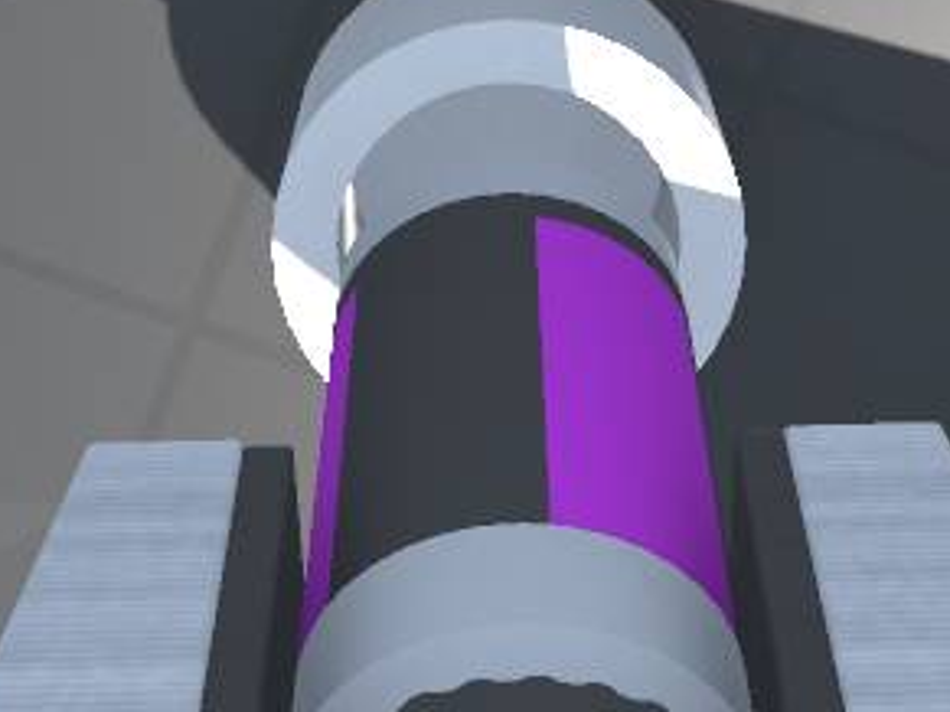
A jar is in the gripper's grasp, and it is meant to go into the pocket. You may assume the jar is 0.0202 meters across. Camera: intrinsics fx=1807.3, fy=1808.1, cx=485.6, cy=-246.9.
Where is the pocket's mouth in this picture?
[508, 245]
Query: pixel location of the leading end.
[509, 281]
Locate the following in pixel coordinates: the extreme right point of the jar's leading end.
[644, 277]
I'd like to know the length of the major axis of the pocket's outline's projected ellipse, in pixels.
343
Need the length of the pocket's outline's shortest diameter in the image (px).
318
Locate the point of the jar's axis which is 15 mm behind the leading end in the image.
[514, 466]
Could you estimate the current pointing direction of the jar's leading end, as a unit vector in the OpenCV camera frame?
[-0.01, -0.37, 0.93]
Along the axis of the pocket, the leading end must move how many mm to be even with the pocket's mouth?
5.1 mm
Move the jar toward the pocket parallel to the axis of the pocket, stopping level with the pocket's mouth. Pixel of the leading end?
[508, 242]
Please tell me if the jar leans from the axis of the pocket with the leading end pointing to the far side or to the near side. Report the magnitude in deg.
11 degrees to the near side
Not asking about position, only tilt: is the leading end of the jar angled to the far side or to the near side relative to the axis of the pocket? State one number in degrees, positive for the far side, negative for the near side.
-11
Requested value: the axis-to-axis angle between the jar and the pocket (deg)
11
